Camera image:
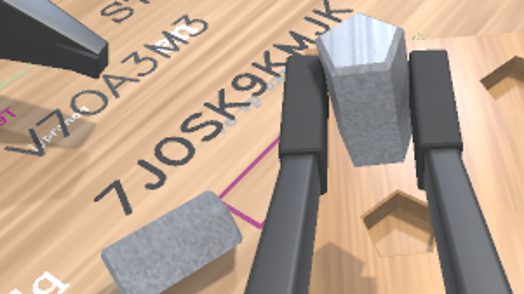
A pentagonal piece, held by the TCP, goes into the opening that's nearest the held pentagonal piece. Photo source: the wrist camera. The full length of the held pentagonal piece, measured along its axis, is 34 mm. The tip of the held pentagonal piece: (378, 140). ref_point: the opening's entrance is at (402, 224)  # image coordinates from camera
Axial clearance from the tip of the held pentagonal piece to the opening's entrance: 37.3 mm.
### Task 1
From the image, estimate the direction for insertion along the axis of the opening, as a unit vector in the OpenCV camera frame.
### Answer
[0.03, 0.70, 0.71]

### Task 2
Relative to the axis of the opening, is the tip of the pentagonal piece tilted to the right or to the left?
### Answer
right

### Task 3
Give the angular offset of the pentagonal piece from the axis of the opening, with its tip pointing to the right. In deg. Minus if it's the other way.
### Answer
5

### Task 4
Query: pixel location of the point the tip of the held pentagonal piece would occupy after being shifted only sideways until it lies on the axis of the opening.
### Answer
(402, 136)

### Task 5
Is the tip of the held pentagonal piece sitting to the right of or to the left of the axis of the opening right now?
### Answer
left

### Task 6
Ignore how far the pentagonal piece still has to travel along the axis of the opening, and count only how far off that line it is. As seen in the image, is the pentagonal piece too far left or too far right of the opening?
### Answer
Too far left

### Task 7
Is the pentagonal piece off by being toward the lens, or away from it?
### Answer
Toward the lens, 1 mm.

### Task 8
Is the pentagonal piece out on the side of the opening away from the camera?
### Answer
No

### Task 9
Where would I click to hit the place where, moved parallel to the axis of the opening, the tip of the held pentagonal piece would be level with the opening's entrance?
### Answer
(380, 228)

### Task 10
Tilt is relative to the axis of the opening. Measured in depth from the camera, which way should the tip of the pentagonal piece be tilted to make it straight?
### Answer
Toward the camera

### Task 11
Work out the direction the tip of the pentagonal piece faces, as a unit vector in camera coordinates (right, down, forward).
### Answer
[0.13, 0.64, 0.76]

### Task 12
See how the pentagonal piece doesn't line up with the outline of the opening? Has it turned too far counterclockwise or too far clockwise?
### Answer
clockwise

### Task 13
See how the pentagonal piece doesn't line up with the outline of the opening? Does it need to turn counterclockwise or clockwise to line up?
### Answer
counterclockwise

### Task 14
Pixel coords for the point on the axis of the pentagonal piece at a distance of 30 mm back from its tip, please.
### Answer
(361, 55)

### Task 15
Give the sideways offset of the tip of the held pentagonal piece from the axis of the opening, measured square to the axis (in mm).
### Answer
6 mm
